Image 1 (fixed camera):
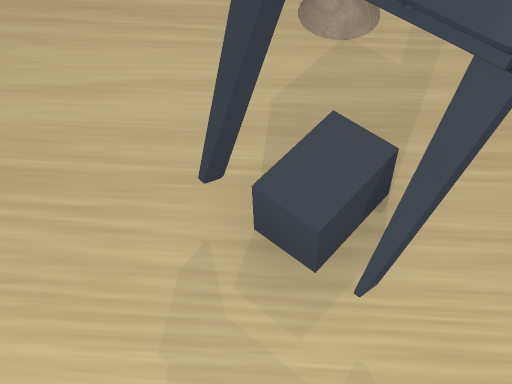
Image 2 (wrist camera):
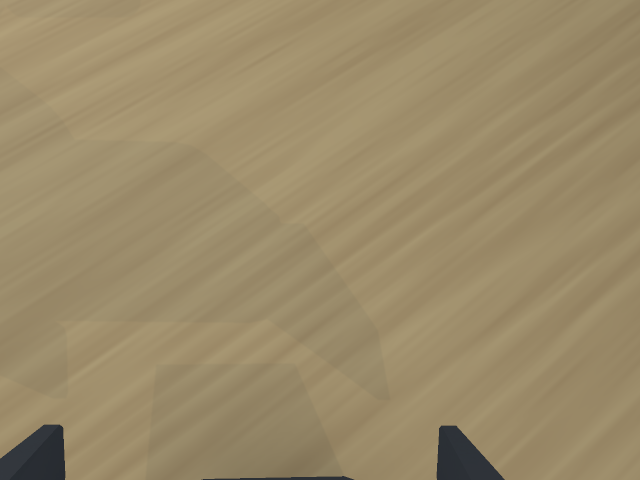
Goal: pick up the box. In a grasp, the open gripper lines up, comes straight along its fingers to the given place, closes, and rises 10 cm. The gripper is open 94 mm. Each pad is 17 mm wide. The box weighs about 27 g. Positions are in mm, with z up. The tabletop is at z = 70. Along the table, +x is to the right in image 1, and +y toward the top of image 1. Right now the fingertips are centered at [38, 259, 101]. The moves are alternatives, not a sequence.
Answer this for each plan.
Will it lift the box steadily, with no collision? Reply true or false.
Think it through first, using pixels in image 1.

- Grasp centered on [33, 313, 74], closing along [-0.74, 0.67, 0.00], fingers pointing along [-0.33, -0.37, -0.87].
Open fingertips: [211, 136] and [336, 222]
Their height above the table: 4 mm
Way in: a finger hits the box at [374, 151].
Answer: false

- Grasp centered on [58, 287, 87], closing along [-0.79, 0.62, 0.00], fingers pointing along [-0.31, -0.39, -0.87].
Open fingertips: [249, 158] and [396, 245]
Their height above the table: 17 mm
Way in: clear.
The fingers overlap it by 31 mm from their tips.
Width at the pads: 43 mm
Once gripped, the pads press on it head-on.
Weight: about 27 g
Center of mass: [324, 189]
The pads can hold that.
Answer: true

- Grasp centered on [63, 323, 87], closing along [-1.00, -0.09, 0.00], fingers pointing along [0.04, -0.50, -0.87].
Open fingertips: [240, 153] and [408, 139]
Their height above the table: 17 mm
Way in: clear.
The fingers overlap it by 21 mm from their tips.
They meet a corner or a slope.
That's too steep for friction to hold.
Answer: false
